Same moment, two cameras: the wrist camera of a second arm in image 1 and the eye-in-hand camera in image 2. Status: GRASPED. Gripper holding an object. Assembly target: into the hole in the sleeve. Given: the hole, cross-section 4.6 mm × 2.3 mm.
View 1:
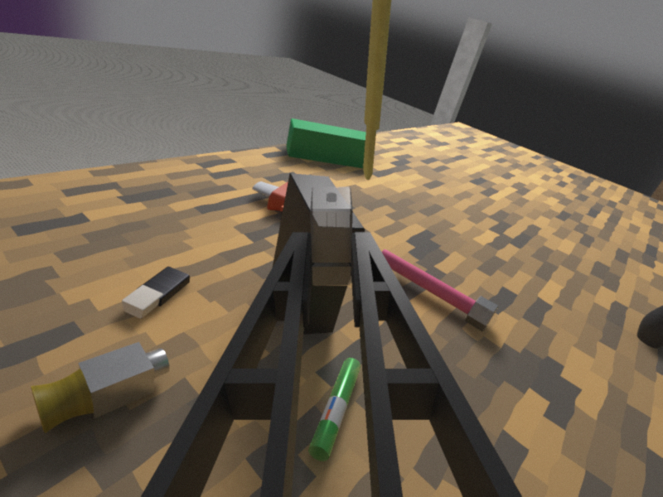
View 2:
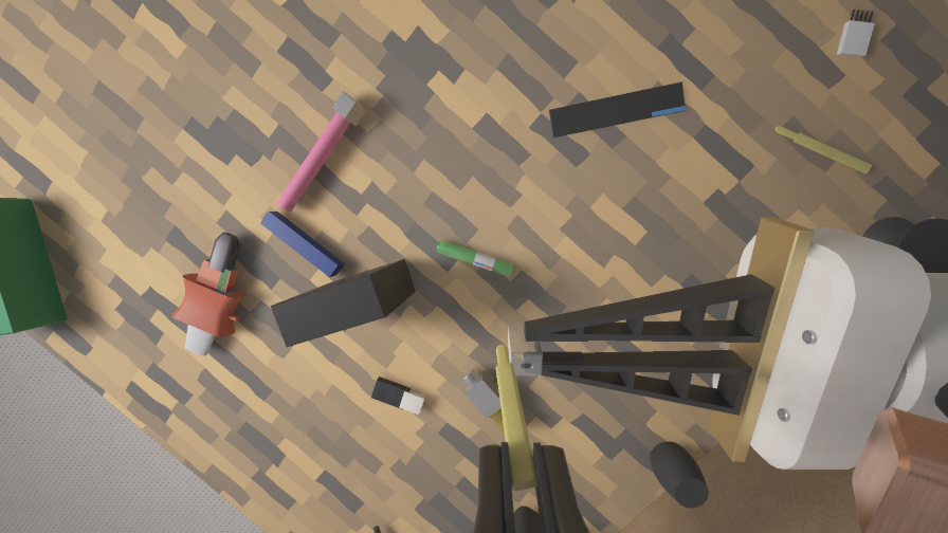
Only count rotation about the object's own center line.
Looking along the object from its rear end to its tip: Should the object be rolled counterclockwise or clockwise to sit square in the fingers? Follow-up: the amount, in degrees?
clockwise, 13.5°
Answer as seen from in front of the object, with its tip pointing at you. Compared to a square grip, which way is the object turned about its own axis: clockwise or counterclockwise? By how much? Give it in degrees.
clockwise, 13.5°
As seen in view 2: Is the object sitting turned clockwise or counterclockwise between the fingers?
counterclockwise
